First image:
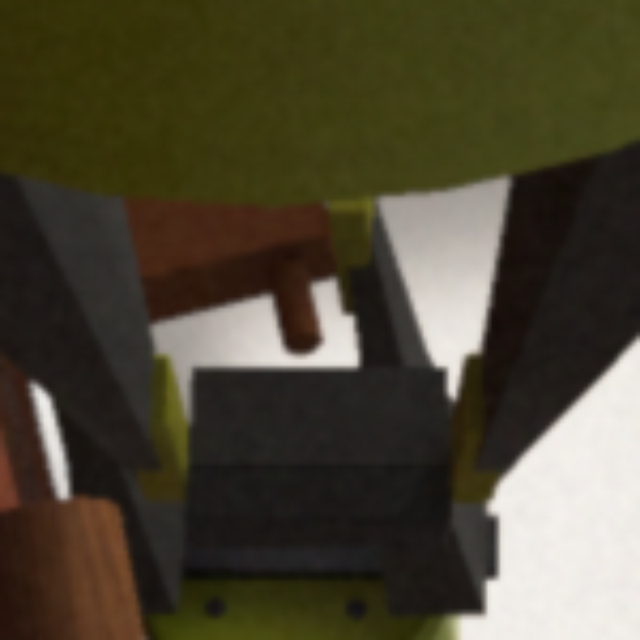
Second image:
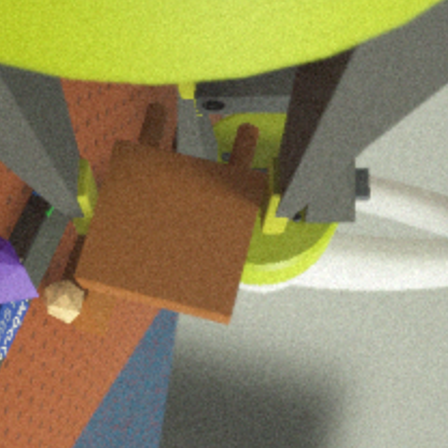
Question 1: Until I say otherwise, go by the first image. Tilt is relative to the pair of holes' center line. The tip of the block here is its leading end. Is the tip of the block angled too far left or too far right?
Too far right
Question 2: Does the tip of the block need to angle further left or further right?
Further left
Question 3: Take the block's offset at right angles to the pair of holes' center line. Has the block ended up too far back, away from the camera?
Yes
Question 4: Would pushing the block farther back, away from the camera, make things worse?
Yes
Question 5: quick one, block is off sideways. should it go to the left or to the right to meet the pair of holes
to the right
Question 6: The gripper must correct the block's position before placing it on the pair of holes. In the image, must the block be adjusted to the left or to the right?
To the right
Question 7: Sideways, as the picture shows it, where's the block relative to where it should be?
Too far left
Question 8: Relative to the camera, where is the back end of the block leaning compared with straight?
Away from the camera
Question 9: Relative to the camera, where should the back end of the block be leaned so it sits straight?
Toward the camera
